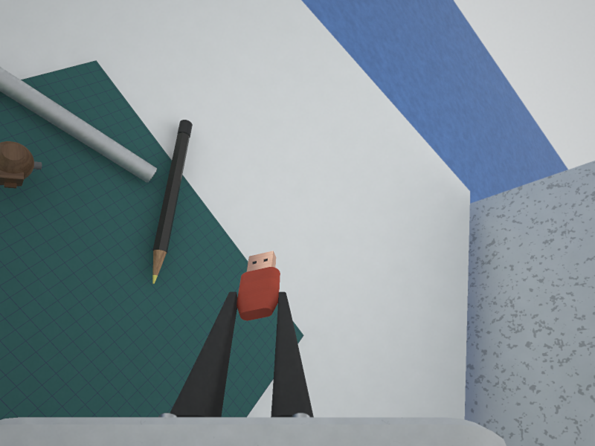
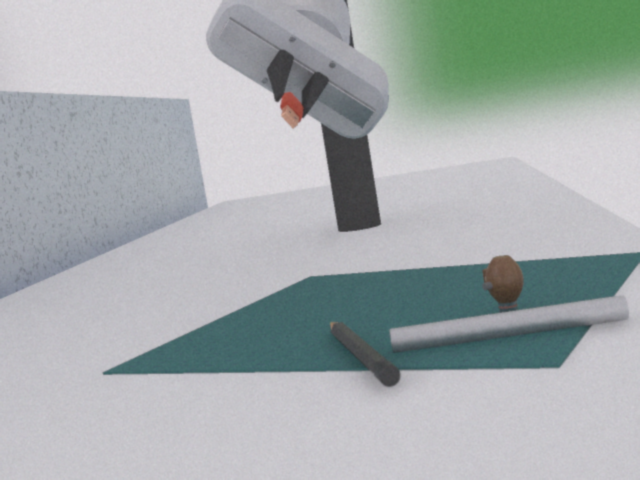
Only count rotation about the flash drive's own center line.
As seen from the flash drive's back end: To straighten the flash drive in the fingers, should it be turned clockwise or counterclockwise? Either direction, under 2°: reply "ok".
Clockwise
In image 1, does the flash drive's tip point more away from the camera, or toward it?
Away
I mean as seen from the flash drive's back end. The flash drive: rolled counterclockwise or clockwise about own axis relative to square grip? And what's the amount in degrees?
Counterclockwise, 16°
